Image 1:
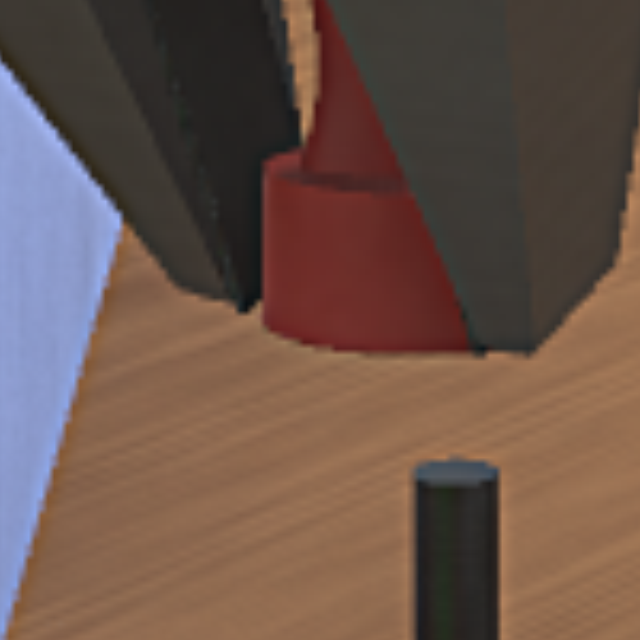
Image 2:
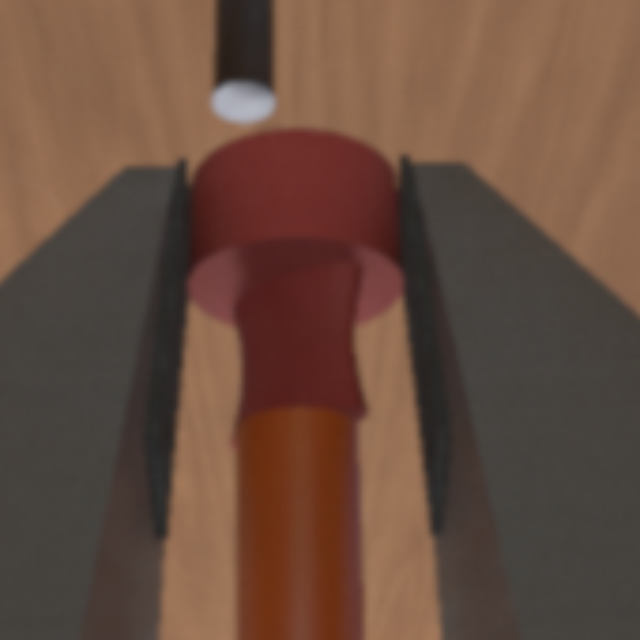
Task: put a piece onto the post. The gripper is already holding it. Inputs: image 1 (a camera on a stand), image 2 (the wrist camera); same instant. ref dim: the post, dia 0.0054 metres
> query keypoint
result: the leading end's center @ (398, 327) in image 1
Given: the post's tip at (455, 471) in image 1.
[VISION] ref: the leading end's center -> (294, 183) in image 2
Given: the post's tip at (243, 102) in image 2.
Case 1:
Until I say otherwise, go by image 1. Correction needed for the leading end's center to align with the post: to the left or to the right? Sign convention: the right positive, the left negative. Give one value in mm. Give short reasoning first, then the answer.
Leading end at (398, 327), post at (455, 471)
Gap along the axis ≈ 8.5 mm
Pushed straight on, it lands at (400, 460)
Its miss has a component of 54.9 px to the left
Scale that way ≈ 16.16 px/mm
Offset = 54.9 / 16.16 = 3.4 mm
Answer: +3.4
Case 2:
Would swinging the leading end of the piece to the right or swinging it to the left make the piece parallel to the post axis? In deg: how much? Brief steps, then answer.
Leading end at (398, 327)
10 mm back along its center line: (403, 166)
If it were straight, that would be at (396, 168)
The difference has a component of 7.2 px to the right
At about 16.41 px/mm, that's 7.2 / 16.41 = 0.4 mm
Its tail end leans asin(0.4 / 10) = 2° that way, so its leading end points to the left
Answer: right, 2 degrees
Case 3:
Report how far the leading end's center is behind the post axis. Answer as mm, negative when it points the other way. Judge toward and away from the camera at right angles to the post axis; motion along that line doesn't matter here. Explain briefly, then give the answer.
Image 1: leading end at (398, 327), post at (455, 471)
Image 2: leading end at (294, 183), post at (243, 102)
Let g be the gap along the axis, d the offset away from image 1's camera, and s the offset to the right in image 1
s ≈ -3.4 mm
In image 1 it looks 8.9 mm out along the axis: 0.96 g + 0.29 d = 8.9
In image 2 it looks 4.2 mm across the axis (right is positive): 0.61 d - 0.79 s = 4.2
Solving: g = 8.5 mm, d = 2.5 mm
Answer: +2.5
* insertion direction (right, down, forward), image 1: [0.01, 0.94, 0.35]
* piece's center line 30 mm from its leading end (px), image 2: (299, 537)
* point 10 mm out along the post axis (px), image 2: (242, 197)
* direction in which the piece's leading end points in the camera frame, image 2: [0.00, -0.84, 0.54]
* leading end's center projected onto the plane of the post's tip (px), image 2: (292, 102)
